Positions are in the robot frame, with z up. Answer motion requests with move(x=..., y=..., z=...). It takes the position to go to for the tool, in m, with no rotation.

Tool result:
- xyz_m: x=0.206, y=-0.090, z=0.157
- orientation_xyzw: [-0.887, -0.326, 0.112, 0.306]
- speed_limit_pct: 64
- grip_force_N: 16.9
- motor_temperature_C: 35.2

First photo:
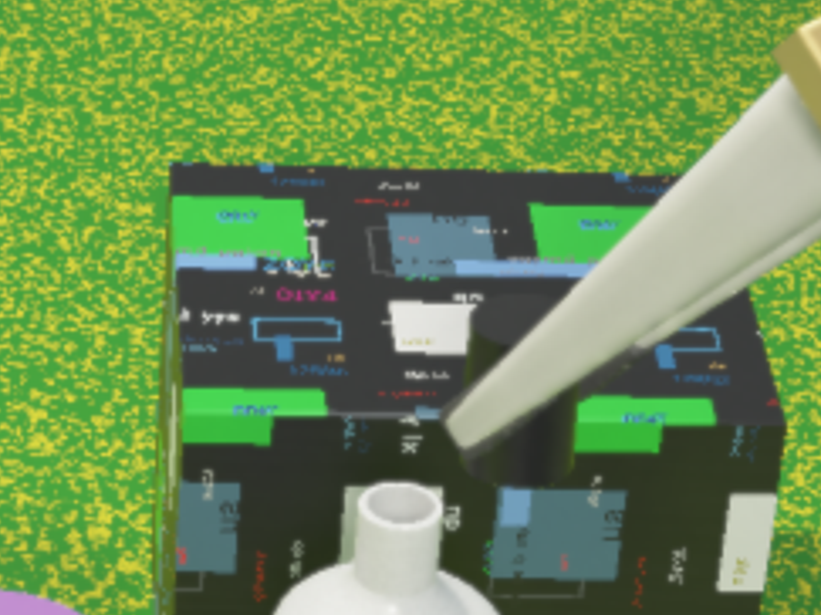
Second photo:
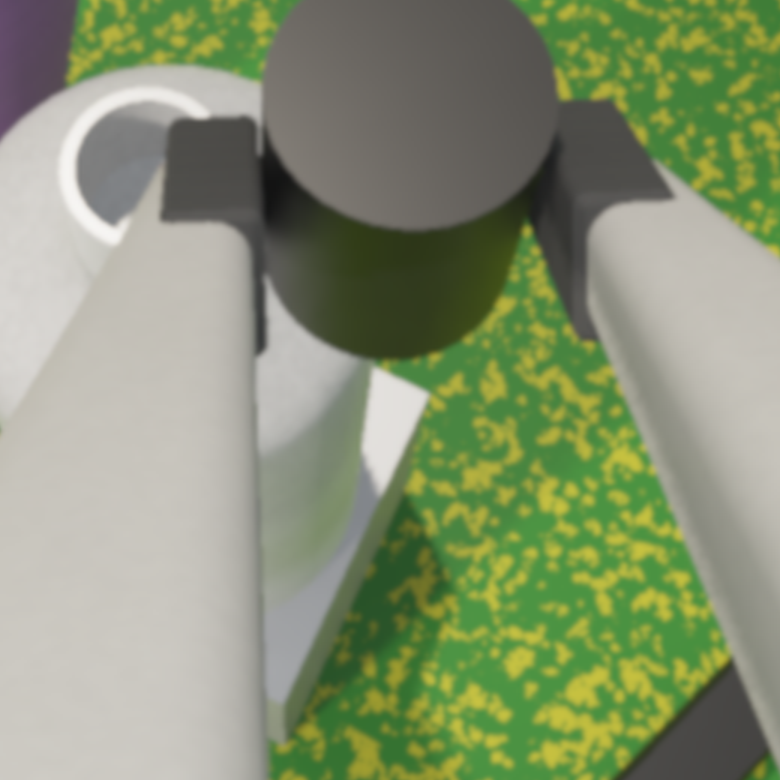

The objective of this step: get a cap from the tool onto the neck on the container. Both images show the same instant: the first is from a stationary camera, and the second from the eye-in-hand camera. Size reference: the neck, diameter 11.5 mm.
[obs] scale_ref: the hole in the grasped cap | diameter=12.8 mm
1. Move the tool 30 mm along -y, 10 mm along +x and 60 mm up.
move(x=0.216, y=-0.120, z=0.217)
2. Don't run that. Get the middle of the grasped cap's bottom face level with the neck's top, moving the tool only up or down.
move(x=0.206, y=-0.090, z=0.153)
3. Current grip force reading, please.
16.9 N
